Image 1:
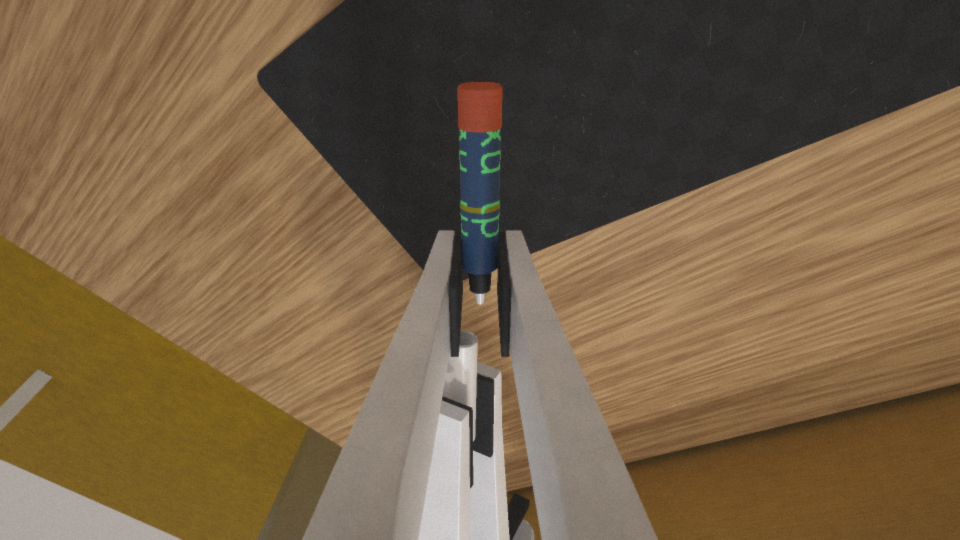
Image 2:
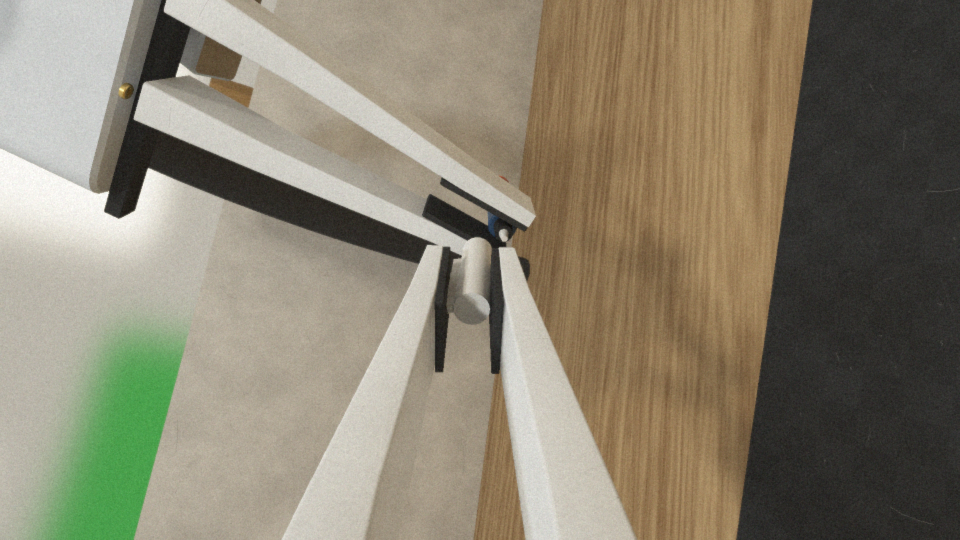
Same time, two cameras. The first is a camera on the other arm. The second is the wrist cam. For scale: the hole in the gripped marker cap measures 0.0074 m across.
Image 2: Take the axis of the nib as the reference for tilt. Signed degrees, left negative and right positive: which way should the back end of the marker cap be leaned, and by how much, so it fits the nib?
+2°
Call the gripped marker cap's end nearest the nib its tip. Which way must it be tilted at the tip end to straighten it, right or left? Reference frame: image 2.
left
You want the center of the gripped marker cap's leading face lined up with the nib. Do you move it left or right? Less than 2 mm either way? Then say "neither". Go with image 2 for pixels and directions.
Right
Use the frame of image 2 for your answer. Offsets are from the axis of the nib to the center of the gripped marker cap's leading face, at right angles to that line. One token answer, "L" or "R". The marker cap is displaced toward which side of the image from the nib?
L
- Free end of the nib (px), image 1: (480,302)
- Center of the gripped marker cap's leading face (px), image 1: (461,338)
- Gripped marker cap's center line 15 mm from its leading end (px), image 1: (461,379)
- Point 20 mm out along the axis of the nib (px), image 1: (480,355)
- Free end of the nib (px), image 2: (504,238)
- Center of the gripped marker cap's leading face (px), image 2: (477,250)
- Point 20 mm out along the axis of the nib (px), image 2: (507,263)
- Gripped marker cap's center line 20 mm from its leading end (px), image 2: (474,277)
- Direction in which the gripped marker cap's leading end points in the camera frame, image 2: [0.04, -0.43, 0.90]
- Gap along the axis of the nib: 0.0078 m
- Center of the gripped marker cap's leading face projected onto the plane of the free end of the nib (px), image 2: (477,241)
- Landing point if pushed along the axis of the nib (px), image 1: (461,316)
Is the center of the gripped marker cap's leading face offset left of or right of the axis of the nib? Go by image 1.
Left
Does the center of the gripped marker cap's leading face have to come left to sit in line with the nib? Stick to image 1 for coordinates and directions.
No
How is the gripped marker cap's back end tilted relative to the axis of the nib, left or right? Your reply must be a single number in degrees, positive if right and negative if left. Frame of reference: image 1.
-1
